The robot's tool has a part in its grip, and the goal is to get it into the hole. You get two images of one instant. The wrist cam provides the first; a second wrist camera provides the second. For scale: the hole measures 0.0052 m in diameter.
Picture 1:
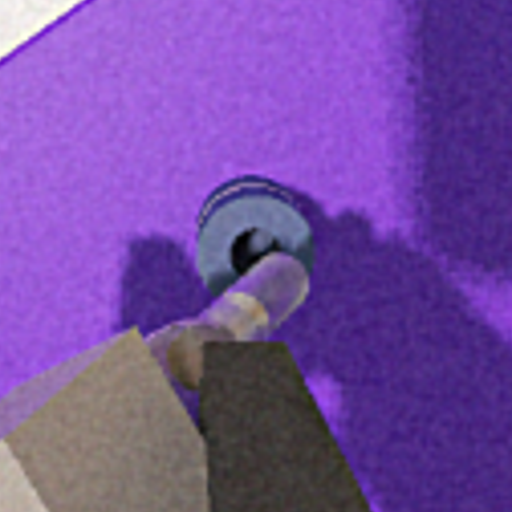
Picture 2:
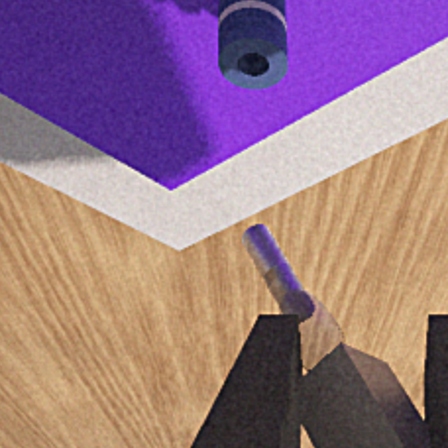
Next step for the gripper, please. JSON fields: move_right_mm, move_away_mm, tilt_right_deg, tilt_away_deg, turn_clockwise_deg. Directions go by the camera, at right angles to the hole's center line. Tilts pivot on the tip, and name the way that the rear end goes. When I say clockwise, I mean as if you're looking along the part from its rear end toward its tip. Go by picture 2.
{"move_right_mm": 0.2, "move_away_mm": -3.7, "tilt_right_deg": -22, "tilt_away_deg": 13, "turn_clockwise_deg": 0}
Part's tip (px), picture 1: [281, 280]
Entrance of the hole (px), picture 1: [255, 254]
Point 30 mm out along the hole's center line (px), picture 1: [271, 326]
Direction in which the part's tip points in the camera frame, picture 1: [0.46, -0.38, 0.80]
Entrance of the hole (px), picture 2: [253, 64]
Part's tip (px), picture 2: [255, 234]
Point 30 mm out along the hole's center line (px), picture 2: [256, 220]
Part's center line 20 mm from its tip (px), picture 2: [311, 331]
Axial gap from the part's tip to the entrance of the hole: 30 mm
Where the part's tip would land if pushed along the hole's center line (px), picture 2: [252, 81]
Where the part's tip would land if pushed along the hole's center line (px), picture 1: [263, 216]
